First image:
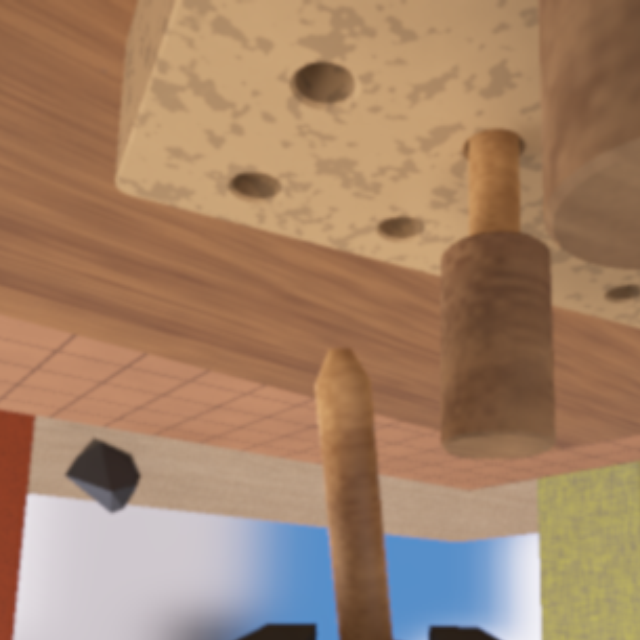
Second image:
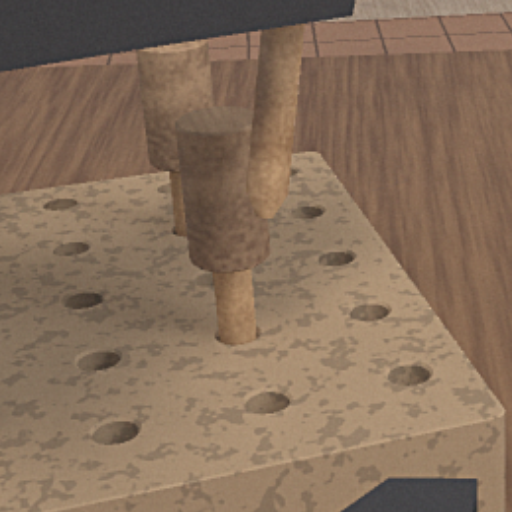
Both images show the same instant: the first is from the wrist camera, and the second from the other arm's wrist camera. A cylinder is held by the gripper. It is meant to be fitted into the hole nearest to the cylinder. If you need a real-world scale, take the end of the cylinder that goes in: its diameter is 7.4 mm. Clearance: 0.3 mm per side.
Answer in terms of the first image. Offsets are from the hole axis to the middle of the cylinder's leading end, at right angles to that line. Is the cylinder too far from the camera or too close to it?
Too far from the camera, by 4.7 mm.

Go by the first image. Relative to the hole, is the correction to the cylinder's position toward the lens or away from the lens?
Toward the lens

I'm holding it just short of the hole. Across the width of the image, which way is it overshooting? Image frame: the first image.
To the right.

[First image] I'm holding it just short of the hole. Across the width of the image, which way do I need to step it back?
To the left.

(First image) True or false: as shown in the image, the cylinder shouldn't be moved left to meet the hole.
False

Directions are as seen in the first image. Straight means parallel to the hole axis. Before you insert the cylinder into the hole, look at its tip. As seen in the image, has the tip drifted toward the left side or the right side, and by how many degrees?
The left side, 7 degrees

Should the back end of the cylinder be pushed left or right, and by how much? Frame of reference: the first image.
Left, 7°

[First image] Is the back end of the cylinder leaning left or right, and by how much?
Right, 7°

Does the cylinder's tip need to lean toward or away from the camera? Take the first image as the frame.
It needs to lean away from the camera.
